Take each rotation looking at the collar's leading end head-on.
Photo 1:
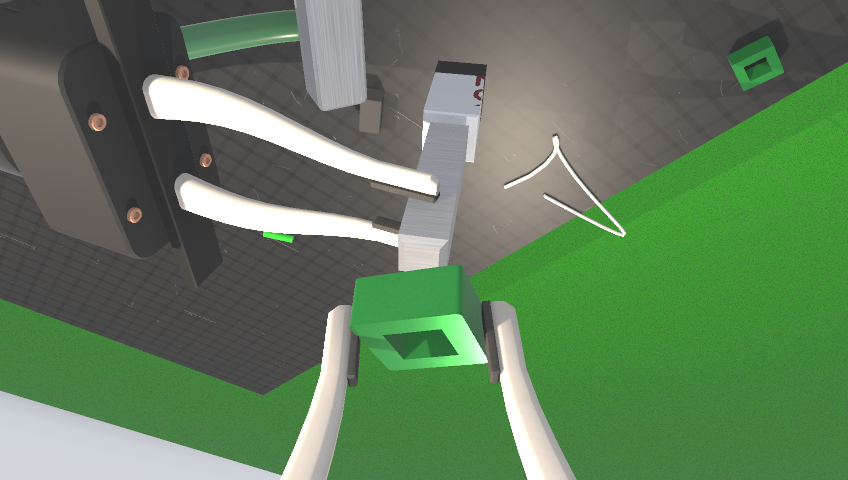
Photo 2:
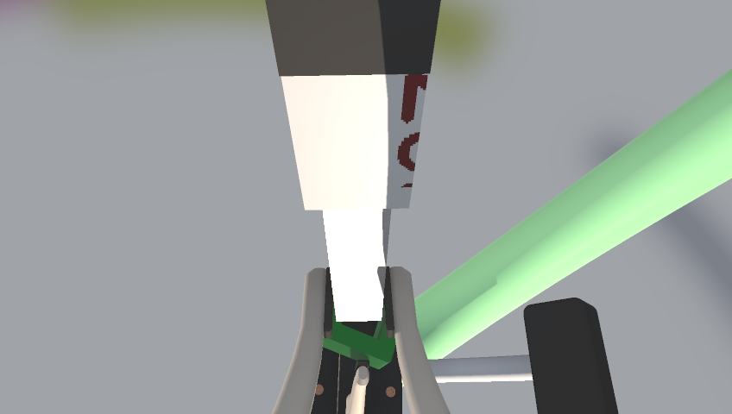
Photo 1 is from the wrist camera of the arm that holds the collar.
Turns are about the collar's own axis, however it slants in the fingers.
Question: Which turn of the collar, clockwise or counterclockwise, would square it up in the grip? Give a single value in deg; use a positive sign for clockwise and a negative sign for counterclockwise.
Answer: -18.1
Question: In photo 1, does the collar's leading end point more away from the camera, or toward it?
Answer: Away
